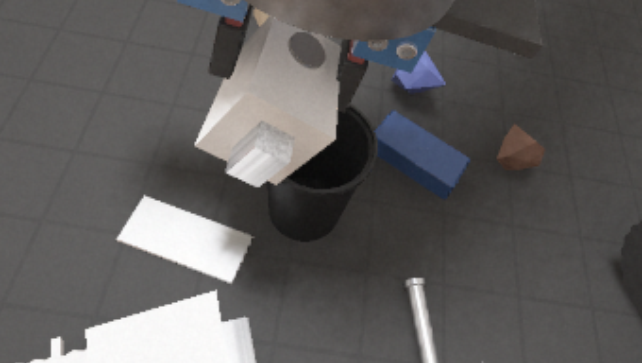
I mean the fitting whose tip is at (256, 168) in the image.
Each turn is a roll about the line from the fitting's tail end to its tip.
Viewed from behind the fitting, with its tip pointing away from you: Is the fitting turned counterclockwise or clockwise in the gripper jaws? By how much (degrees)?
Counterclockwise, 19.1°
